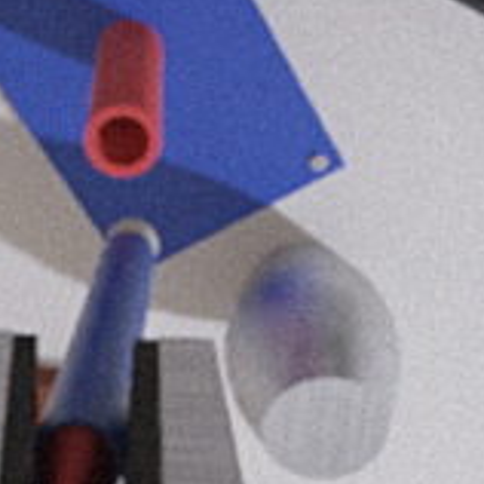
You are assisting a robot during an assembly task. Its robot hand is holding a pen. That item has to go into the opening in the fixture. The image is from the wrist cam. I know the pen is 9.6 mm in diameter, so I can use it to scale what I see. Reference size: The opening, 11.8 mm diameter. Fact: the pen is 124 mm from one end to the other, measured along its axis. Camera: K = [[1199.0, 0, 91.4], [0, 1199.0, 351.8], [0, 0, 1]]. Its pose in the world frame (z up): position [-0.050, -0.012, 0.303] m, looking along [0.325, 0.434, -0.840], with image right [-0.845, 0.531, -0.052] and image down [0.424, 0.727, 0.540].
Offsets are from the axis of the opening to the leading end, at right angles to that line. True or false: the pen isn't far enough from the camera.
False
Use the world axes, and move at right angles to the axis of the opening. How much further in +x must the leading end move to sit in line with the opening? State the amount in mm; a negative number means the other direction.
1.2
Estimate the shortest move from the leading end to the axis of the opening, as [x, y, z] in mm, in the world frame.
[1.2, -3.8, 0.0]
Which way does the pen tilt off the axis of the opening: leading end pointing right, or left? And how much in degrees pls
right, 2.6 degrees
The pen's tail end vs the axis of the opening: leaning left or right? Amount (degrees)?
left, 2.6 degrees
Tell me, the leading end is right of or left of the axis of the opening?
right
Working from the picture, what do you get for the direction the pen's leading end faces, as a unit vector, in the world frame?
[0.11, 0.24, -0.96]
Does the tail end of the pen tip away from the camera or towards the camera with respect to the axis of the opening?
towards
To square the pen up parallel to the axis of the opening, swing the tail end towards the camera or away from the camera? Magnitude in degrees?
away, 15.2 degrees
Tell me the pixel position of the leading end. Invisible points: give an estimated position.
x=131, y=243
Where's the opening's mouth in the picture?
x=122, y=141
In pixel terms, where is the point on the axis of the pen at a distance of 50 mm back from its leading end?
x=113, y=315
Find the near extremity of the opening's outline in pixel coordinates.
x=124, y=115
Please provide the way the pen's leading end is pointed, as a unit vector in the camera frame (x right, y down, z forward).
[0.08, -0.30, 0.95]
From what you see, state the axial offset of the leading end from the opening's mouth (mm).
41.8 mm
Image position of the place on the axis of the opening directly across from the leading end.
x=115, y=230
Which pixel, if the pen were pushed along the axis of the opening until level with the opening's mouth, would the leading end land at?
x=136, y=153
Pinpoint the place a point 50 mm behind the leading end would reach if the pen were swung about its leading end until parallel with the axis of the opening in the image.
x=123, y=398
